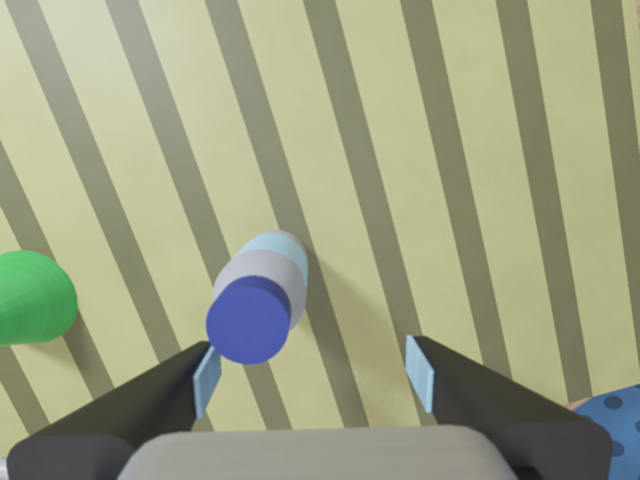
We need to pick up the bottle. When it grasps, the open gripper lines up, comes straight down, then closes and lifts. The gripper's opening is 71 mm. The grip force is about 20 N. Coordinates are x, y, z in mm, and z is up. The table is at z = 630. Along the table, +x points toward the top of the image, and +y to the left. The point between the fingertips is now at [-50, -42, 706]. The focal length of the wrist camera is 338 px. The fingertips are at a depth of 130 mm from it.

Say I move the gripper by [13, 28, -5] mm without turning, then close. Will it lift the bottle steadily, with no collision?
Yes.

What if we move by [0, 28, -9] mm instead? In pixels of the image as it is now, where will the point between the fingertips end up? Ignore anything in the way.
[244, 343]

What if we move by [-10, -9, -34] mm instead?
[332, 338]
